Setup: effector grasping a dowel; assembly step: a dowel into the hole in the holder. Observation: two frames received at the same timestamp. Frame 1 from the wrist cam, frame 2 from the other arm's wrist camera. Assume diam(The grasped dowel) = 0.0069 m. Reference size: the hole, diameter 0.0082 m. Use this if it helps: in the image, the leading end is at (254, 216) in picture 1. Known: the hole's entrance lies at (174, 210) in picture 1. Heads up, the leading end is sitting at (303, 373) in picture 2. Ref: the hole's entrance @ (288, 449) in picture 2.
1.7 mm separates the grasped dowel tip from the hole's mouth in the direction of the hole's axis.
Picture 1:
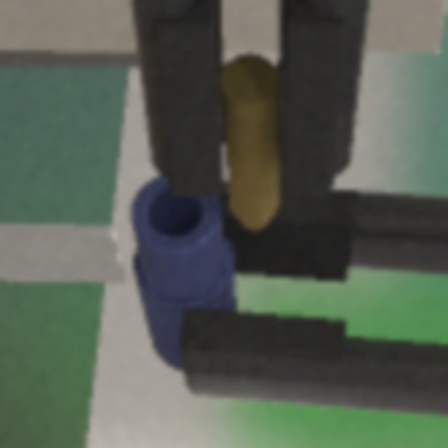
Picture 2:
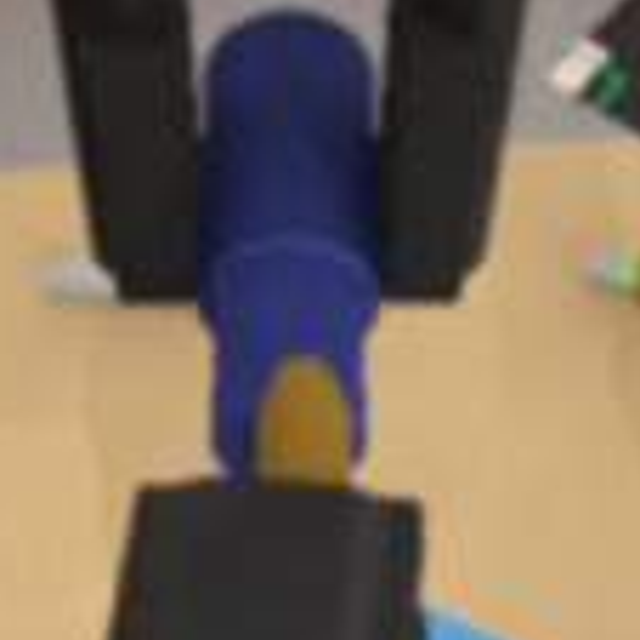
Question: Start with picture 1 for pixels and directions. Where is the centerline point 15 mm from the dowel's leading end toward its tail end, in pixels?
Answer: (252, 153)
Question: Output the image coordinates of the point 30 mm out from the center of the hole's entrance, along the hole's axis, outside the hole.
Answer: (151, 70)
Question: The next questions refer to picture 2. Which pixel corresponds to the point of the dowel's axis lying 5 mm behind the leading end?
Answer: (303, 428)
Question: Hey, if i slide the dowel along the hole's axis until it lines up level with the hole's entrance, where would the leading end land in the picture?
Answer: (303, 354)
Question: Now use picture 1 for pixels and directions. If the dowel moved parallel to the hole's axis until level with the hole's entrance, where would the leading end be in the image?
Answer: (254, 223)
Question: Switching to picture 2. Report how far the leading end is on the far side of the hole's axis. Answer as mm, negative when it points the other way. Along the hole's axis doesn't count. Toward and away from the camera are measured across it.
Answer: -11.9
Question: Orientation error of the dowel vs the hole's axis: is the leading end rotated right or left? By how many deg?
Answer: 0°
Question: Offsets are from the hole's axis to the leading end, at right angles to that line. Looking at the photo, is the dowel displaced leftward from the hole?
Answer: No
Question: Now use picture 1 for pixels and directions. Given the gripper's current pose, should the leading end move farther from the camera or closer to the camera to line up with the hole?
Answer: farther
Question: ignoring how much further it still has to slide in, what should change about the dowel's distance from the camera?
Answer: make it farther
